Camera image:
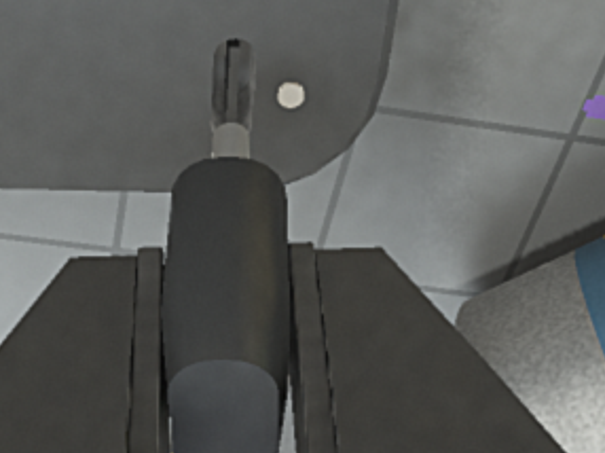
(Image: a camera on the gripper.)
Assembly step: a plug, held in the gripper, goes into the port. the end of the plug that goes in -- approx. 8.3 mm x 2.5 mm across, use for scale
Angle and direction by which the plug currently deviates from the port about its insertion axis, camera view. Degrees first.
4° counterclockwise
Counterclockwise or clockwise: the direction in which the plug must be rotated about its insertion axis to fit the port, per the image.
clockwise
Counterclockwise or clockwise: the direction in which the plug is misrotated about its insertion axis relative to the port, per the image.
counterclockwise
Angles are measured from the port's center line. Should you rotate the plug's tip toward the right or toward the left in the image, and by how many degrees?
Toward the left, 2°
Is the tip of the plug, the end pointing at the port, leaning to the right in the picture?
Yes
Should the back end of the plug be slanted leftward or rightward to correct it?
It should be slanted rightward.
